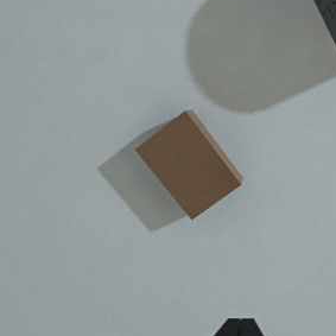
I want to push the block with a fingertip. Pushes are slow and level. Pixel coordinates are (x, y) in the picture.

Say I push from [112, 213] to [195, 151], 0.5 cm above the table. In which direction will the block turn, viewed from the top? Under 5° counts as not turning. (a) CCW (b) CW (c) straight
b
